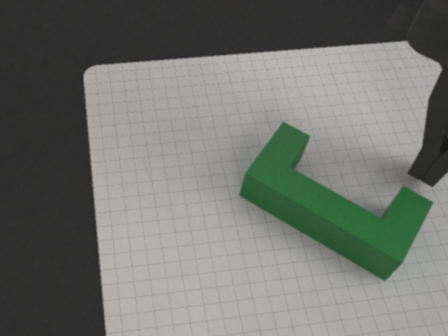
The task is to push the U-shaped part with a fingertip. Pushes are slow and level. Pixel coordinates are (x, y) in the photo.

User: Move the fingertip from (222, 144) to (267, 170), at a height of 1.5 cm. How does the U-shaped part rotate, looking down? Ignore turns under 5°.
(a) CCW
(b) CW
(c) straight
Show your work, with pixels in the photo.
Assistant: In the photo, it goes mostly right.
The center of mass is at (328, 205).
The push's line passes through the center of mass.
Pushing right, through the center of mass, slides it with almost no turn.
Answer: c
